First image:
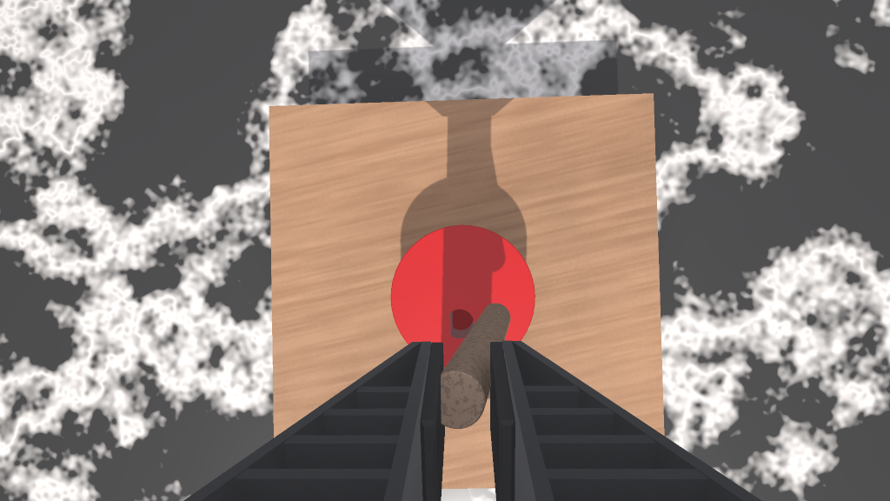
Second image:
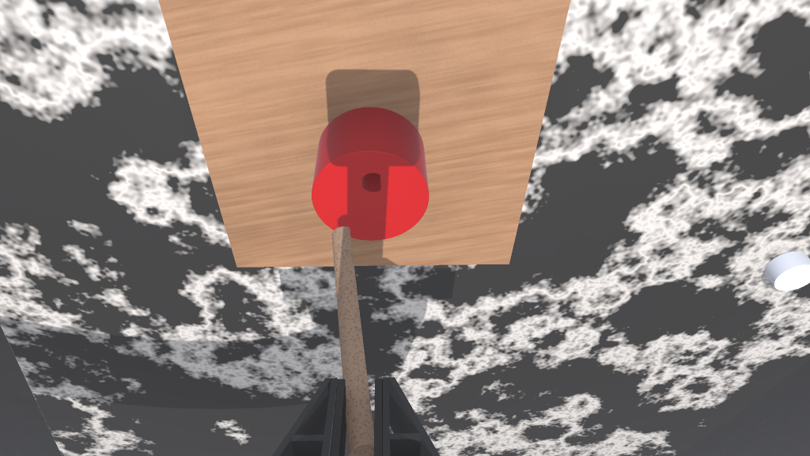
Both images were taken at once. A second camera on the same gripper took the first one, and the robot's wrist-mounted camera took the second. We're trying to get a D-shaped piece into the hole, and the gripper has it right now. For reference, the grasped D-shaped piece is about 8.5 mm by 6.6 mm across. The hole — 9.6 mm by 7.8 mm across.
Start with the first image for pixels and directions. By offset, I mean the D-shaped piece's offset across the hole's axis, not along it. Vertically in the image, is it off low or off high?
High

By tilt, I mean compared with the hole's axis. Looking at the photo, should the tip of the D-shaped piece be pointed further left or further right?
It should be pointed further left.

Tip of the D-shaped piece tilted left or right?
Right

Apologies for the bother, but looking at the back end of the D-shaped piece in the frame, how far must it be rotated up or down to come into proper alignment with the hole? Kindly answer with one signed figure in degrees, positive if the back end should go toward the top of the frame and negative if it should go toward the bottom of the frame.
+3.1°

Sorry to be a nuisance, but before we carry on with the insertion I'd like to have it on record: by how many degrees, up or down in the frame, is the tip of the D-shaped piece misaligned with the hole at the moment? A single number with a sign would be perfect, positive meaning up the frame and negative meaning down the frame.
+3.1°
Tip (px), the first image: [495, 317]
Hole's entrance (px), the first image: [459, 323]
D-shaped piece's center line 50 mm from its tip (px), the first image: [478, 353]
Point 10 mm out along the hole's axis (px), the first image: [459, 327]
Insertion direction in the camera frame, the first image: [0.04, 0.02, 1.00]
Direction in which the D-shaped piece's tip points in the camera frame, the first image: [0.16, -0.03, 0.99]
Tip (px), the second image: [343, 234]
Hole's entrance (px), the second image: [373, 182]
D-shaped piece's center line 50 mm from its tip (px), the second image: [354, 345]
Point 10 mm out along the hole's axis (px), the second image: [372, 198]
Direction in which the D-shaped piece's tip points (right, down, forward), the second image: [-0.16, -0.64, 0.75]
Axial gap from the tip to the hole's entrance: 2.53 cm
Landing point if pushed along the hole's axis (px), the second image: [346, 190]
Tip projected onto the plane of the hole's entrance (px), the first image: [491, 310]

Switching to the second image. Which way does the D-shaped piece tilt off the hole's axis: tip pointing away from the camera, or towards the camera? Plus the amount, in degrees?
Away, 3.4°

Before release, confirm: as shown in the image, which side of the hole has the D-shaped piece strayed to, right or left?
Left

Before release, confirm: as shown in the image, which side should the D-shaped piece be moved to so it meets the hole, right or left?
Right
